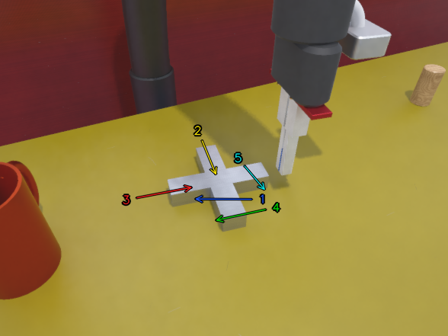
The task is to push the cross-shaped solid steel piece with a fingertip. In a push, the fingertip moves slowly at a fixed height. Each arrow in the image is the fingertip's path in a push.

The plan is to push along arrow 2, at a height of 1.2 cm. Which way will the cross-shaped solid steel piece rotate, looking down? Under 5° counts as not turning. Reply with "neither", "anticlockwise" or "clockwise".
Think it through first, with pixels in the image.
The push goes from [202, 140] to [215, 173].
In the image, it goes mostly down.
The center of mass is at [218, 183].
The push's line passes through the center of mass.
Pushing down, through the center of mass, slides it with almost no turn.
Answer: neither
